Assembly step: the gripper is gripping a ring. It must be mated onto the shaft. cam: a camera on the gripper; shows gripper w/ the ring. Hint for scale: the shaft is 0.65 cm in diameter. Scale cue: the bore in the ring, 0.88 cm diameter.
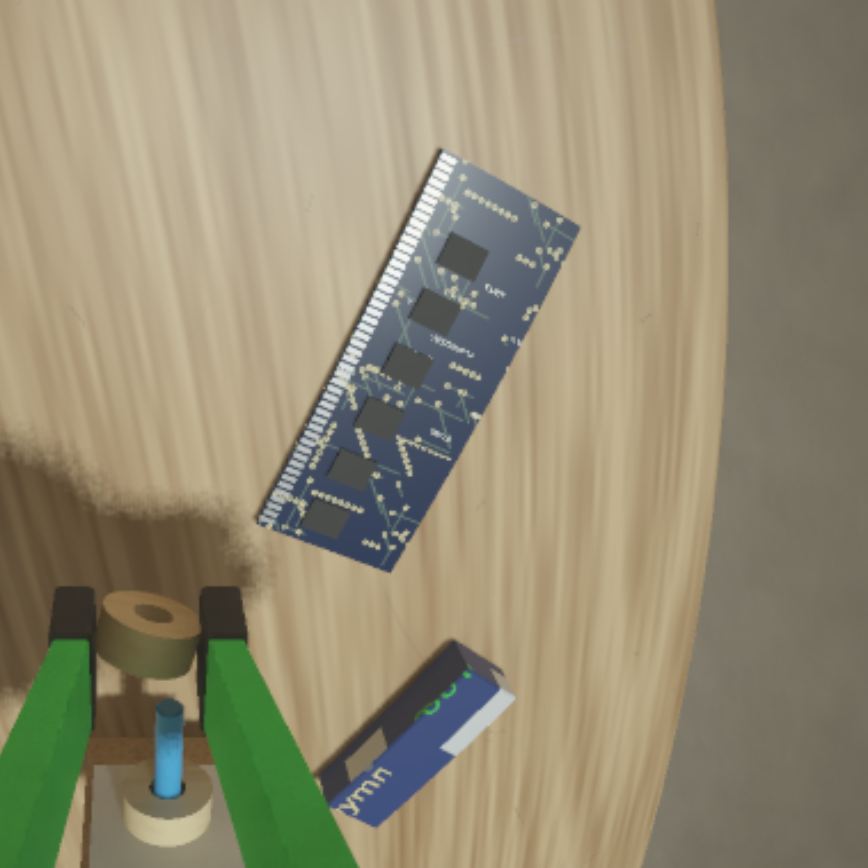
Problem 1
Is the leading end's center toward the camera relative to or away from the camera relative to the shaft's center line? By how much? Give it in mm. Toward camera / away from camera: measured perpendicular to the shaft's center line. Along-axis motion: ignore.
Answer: Toward, 0.2 mm

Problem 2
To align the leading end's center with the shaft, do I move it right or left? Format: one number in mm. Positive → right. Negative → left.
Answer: +6.3

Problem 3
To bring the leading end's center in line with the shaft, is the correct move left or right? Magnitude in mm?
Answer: Right, 6.3 mm

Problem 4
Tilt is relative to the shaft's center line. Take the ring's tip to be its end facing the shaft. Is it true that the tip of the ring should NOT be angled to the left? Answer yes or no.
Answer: yes

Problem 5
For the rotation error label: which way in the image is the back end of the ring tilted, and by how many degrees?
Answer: Right, 14°

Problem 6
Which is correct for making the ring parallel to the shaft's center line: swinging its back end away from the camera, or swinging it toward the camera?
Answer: Toward

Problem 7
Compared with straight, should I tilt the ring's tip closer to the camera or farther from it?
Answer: Farther from the camera.
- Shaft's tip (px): (170, 706)
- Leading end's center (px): (141, 654)
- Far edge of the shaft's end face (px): (170, 698)
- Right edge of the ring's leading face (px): (190, 666)
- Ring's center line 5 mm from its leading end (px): (147, 633)
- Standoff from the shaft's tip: 14.5 mm
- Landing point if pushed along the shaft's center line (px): (141, 706)
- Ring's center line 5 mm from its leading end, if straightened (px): (141, 635)
